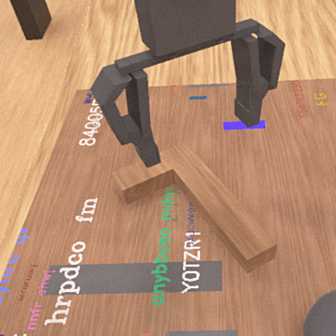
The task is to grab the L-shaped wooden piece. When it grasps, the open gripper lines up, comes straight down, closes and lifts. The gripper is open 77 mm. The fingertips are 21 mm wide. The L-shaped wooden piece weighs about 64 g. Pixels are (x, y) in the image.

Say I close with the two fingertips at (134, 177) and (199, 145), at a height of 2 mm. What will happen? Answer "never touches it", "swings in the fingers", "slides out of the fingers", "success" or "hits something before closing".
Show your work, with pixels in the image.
Way in: a finger hits the L-shaped wooden piece at (129, 165).
Answer: hits something before closing
